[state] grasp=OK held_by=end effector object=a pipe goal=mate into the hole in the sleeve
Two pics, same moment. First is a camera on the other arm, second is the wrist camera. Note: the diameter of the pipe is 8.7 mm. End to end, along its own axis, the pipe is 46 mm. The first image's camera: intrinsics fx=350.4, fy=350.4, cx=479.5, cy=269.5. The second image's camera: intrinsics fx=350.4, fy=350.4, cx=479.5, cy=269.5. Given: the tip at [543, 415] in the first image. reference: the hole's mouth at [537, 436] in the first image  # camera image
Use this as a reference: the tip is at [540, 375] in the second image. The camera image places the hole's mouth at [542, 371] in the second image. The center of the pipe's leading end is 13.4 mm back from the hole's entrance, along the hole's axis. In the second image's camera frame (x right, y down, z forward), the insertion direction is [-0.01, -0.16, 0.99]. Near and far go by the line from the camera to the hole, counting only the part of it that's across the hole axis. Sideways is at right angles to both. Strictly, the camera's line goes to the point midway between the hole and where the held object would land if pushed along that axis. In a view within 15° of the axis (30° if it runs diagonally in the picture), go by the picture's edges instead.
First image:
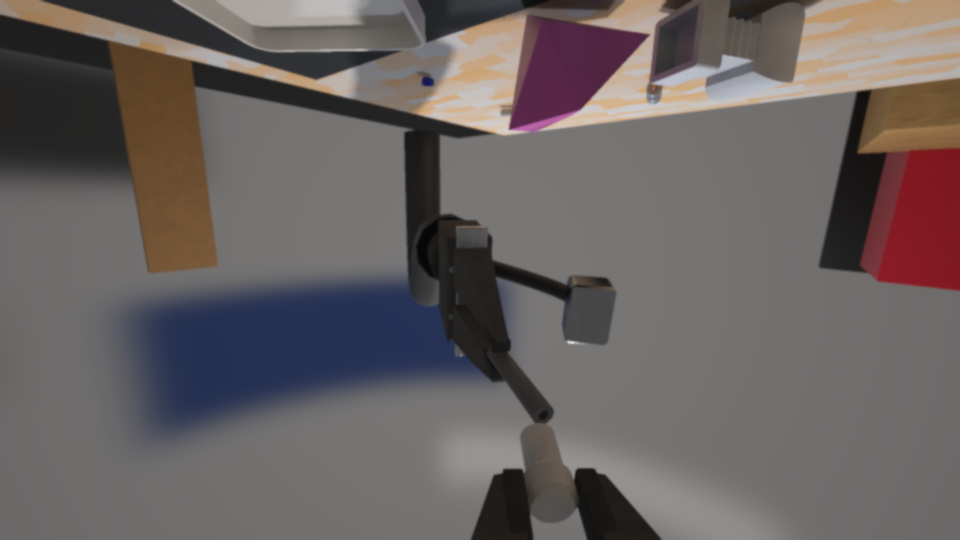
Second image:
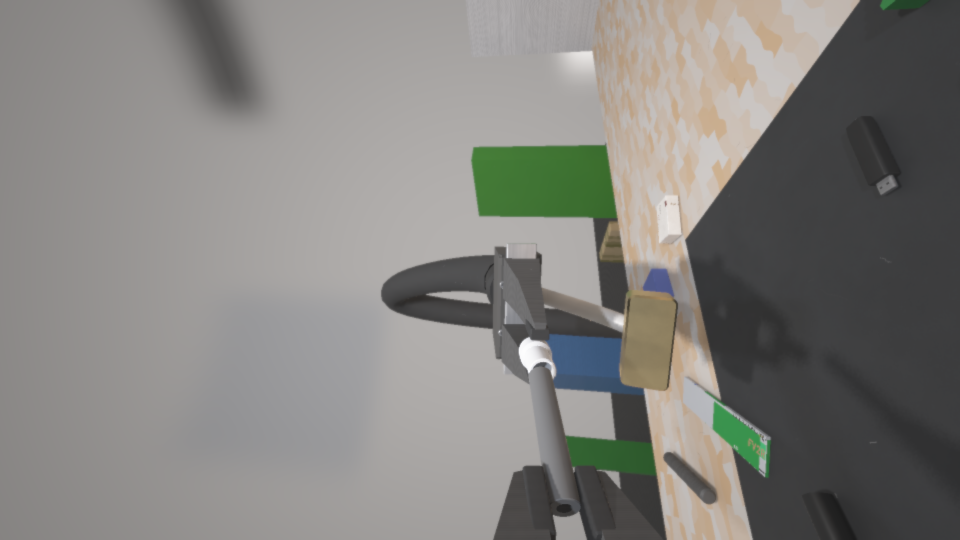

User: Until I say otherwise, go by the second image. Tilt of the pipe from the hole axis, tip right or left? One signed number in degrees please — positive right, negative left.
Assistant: 8.3
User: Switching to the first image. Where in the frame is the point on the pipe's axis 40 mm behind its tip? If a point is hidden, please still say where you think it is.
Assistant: [500, 357]
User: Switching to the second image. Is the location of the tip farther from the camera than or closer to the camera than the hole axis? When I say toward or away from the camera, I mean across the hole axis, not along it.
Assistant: closer
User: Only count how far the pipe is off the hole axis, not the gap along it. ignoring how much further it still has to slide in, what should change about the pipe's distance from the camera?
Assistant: make it farther
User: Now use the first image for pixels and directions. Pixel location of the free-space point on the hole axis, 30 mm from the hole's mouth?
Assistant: [524, 378]
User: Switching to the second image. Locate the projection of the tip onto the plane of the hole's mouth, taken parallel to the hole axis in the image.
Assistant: [534, 360]
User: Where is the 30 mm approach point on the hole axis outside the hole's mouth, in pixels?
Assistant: [559, 412]
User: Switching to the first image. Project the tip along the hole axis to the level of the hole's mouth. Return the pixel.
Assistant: [551, 444]
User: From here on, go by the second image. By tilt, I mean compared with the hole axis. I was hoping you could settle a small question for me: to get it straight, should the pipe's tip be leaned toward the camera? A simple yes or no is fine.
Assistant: No
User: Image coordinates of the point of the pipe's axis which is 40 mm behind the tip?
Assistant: [559, 483]
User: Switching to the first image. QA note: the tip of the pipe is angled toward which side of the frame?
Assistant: Right
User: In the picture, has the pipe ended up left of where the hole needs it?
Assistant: No
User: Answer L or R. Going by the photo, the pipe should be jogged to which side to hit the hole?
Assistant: L
